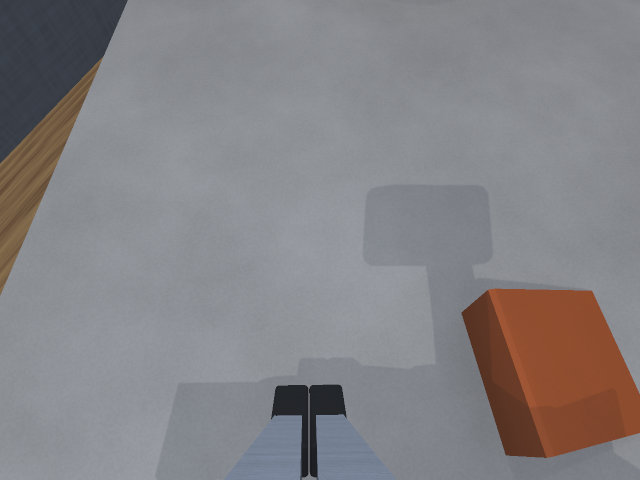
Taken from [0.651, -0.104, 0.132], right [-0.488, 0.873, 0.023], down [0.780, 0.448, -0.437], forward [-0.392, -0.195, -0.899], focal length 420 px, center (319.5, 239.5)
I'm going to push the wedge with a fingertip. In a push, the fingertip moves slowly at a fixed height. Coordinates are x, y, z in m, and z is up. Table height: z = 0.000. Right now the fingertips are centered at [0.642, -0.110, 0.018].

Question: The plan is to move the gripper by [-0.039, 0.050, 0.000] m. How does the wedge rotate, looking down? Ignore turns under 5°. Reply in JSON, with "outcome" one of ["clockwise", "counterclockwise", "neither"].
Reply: {"outcome": "neither"}
